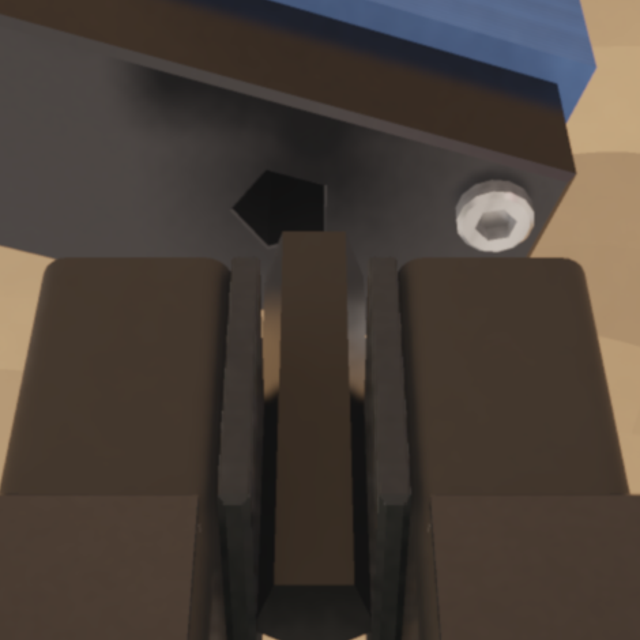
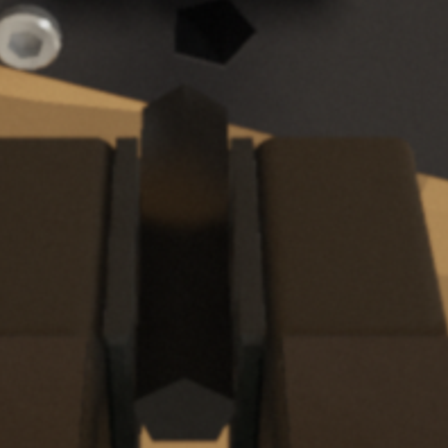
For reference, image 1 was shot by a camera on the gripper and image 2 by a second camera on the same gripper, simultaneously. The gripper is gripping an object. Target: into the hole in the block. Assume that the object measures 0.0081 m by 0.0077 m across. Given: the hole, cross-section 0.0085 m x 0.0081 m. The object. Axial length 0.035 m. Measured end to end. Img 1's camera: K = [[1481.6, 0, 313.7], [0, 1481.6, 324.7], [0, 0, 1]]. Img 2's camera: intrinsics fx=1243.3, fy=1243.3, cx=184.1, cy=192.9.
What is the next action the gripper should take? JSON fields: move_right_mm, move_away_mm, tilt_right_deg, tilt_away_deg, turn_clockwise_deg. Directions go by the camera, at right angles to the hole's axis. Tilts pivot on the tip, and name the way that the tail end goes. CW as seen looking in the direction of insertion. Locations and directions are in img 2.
{"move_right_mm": 2.8, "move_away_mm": -2.5, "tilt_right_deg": 0, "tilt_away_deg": 0, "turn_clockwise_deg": 18}
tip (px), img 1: [314, 264]
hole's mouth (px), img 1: [283, 210]
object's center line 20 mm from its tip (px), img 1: [314, 446]
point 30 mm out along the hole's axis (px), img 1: [276, 467]
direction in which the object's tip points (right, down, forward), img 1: [0.00, -0.68, 0.73]
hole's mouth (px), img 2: [211, 33]
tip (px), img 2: [184, 118]
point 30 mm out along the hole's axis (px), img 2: [217, 246]
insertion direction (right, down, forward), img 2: [0.00, -0.68, 0.73]
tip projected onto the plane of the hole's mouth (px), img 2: [184, 53]
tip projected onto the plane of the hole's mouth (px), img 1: [314, 187]
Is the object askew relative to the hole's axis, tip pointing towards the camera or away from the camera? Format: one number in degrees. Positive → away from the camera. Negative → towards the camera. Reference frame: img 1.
0.0
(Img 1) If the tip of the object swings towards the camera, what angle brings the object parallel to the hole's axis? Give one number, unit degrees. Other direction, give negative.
0.0
